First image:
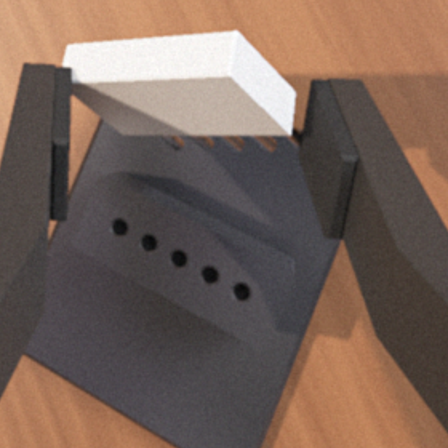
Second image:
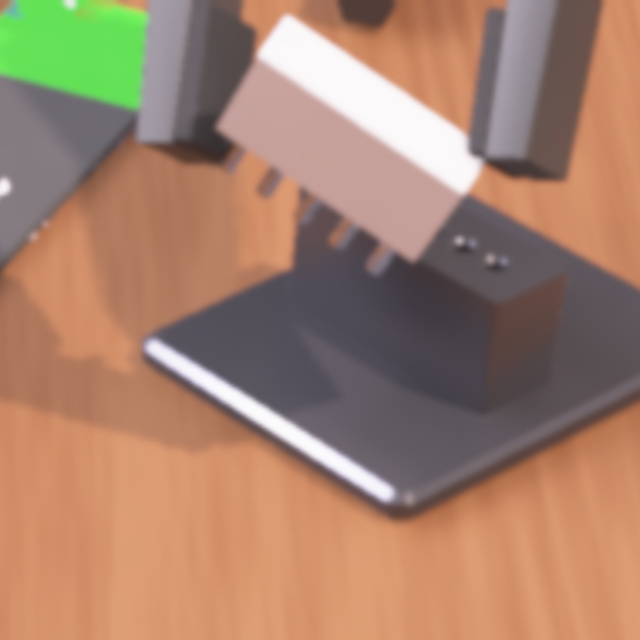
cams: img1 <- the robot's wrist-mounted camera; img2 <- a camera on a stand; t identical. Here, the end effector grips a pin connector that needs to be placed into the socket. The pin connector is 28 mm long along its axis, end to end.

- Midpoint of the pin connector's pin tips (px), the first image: (238, 145)
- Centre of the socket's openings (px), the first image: (178, 259)
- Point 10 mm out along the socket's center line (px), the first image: (170, 269)
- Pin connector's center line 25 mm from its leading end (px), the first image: (151, 67)
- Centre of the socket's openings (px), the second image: (431, 227)
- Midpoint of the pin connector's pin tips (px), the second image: (301, 216)
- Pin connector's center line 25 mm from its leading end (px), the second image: (368, 115)
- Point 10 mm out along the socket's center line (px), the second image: (441, 153)
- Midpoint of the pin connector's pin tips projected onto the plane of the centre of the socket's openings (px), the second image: (295, 278)
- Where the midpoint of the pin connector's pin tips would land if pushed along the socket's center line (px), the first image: (241, 143)

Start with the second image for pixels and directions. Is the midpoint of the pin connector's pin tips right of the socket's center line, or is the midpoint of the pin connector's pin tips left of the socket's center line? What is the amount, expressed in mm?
Left, 14.9 mm

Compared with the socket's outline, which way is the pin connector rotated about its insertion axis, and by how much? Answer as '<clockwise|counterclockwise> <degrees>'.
counterclockwise 20

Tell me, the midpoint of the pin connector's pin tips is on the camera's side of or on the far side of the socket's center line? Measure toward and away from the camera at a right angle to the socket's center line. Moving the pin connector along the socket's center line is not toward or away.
Camera's side

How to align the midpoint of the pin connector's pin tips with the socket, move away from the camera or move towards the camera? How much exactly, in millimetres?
Away, 13.9 mm

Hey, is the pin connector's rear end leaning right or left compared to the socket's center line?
Right

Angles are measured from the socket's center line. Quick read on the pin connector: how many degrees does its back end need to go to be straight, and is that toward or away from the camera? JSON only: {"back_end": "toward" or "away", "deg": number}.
{"back_end": "away", "deg": 31}

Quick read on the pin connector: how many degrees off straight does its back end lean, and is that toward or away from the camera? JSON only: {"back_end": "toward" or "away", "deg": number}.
{"back_end": "toward", "deg": 31}

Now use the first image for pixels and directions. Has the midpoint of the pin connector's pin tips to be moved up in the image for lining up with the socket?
No
